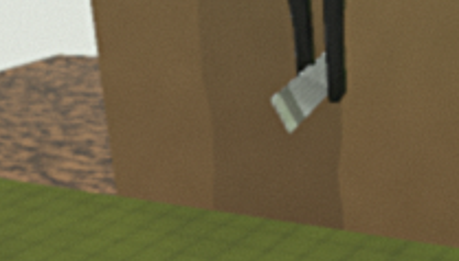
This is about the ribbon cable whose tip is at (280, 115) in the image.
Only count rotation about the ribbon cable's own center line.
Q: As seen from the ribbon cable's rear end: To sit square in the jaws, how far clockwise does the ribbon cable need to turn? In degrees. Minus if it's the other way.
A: -28
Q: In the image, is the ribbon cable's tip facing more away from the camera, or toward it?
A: toward
